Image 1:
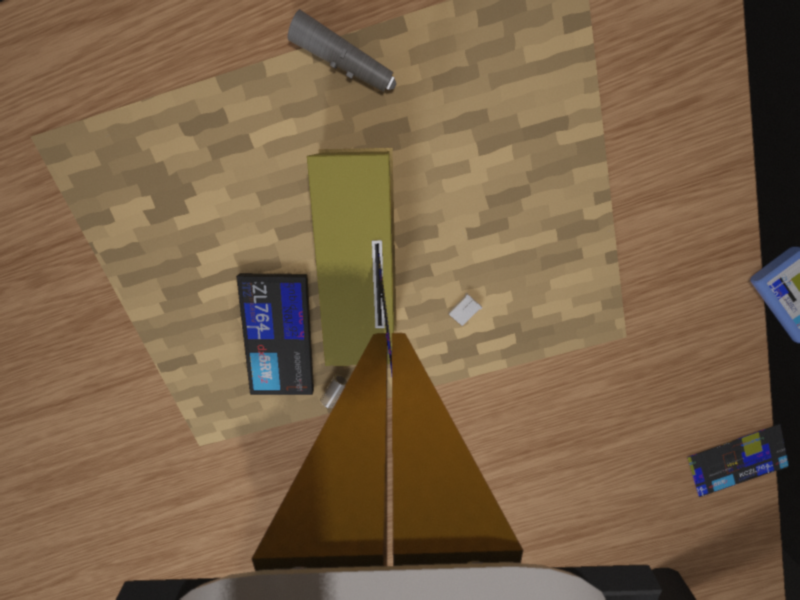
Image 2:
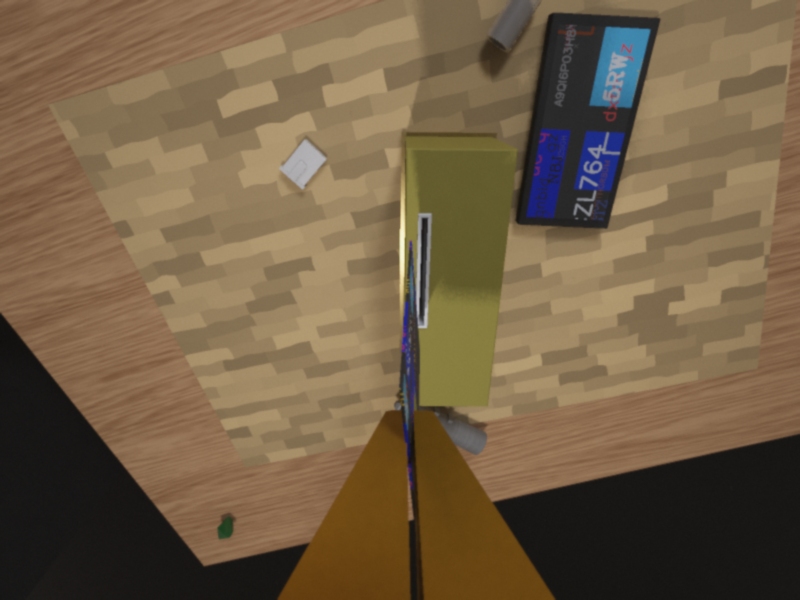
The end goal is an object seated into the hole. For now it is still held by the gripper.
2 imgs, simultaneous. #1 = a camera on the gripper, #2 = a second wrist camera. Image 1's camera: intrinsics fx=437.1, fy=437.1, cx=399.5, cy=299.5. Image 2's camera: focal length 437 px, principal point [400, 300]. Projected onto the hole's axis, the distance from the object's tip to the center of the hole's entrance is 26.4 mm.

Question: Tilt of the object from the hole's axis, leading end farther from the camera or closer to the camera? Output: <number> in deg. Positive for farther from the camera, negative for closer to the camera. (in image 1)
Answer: 6
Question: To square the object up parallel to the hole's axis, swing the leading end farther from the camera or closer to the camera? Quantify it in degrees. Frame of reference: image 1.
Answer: Closer, 6°
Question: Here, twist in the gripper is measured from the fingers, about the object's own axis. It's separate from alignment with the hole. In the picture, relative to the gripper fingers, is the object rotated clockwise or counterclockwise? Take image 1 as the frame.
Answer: It's rotated counterclockwise.
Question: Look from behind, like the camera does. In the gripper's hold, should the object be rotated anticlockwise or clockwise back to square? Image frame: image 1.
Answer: It should be rotated clockwise by 5 degrees.
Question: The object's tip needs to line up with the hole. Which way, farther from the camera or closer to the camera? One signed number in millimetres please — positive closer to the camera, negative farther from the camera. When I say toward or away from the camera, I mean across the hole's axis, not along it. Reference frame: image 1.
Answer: -0.8
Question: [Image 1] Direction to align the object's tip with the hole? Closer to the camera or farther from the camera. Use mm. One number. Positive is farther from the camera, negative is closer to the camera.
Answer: 0.8
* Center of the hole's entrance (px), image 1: [378, 286]
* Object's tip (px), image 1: [384, 299]
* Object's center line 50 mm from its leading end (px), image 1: [387, 325]
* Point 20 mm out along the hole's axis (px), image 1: [377, 296]
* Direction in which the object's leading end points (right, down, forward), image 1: [-0.06, -0.25, 0.97]
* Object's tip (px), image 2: [415, 298]
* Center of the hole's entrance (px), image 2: [423, 274]
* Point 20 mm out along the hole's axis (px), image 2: [424, 291]
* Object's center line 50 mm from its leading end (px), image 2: [412, 375]
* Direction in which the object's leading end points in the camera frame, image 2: [0.05, -0.51, 0.86]
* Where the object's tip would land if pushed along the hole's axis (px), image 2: [413, 275]
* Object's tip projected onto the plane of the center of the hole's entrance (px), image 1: [385, 285]
